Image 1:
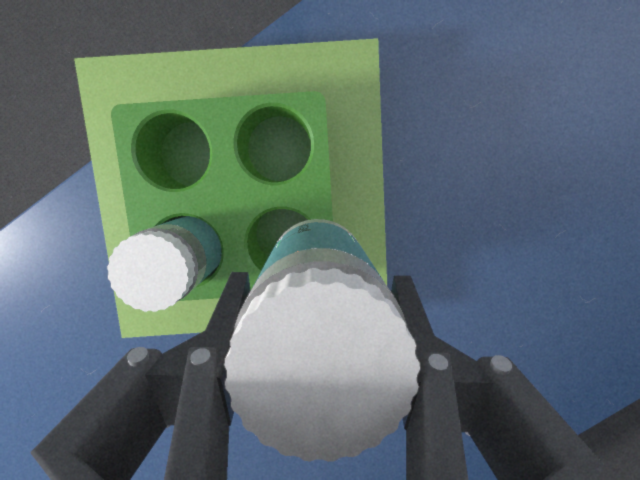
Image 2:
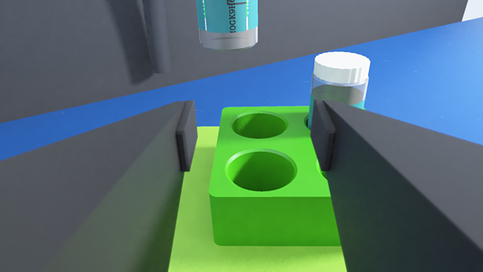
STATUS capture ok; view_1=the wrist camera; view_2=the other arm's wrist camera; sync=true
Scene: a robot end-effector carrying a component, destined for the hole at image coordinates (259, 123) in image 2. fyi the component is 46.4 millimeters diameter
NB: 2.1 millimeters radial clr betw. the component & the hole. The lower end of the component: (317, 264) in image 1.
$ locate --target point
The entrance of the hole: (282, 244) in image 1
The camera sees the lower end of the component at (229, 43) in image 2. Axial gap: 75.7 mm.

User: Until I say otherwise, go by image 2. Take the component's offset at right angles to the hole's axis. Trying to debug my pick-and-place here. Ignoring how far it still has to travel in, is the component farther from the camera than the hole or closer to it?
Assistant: Closer
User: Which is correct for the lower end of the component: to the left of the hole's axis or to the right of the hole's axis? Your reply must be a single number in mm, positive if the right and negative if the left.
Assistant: -24.4
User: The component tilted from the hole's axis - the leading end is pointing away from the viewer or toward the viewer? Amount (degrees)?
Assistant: 0.0°
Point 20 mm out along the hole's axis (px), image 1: (279, 250)
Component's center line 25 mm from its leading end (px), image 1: (318, 277)
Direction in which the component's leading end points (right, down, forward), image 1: [-0.02, -0.17, 0.98]
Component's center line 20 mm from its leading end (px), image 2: (227, 17)
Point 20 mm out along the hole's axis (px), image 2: (259, 104)
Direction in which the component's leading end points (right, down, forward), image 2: [0.03, 0.86, 0.52]
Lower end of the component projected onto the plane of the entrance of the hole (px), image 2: (232, 125)
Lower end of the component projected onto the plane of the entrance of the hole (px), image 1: (316, 238)
